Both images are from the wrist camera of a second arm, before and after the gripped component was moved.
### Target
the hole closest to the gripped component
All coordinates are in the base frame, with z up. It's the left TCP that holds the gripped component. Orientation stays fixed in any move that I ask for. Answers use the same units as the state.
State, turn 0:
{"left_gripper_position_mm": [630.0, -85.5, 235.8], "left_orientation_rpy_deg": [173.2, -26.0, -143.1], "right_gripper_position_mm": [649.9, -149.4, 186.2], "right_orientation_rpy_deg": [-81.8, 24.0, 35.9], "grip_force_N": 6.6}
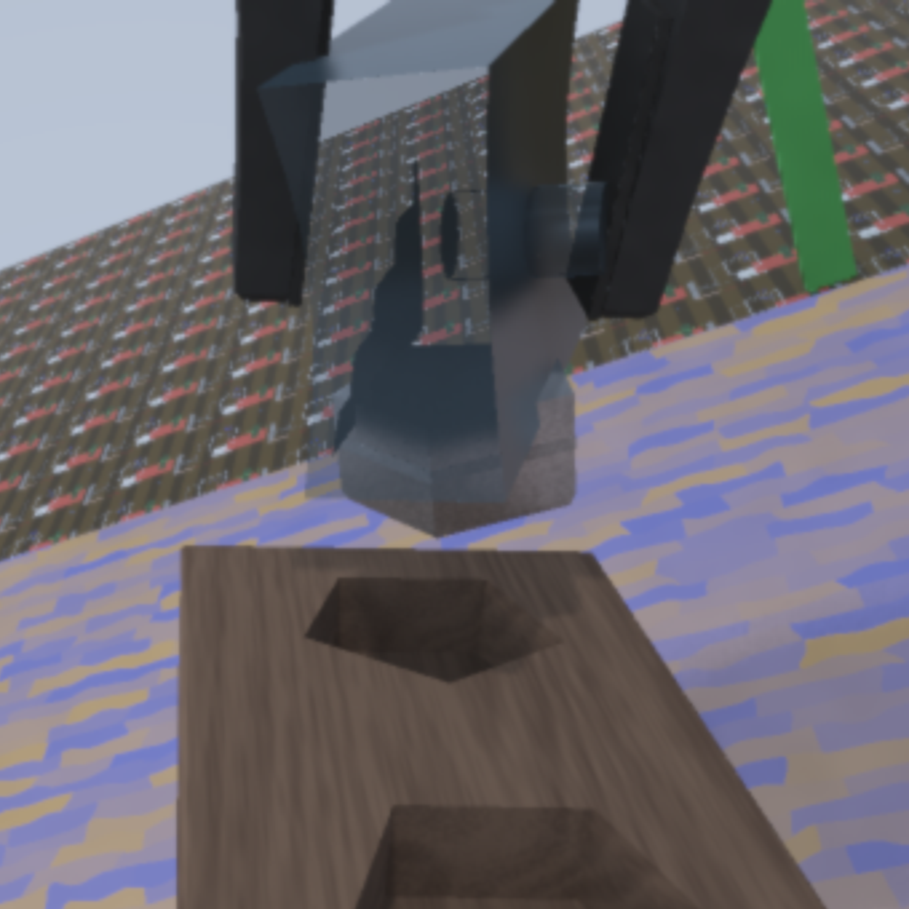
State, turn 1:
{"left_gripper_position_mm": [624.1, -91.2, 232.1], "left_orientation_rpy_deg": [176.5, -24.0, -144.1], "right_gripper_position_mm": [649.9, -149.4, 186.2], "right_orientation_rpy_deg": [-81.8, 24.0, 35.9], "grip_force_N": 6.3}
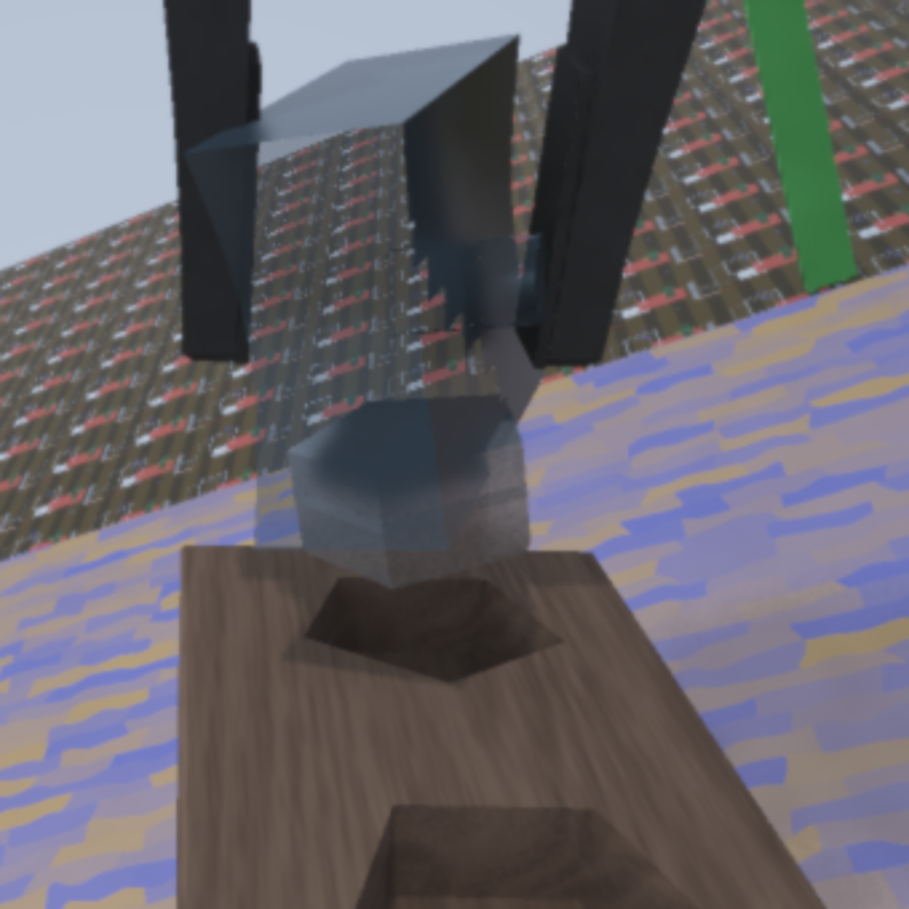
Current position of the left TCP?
[624.1, -91.2, 232.1]
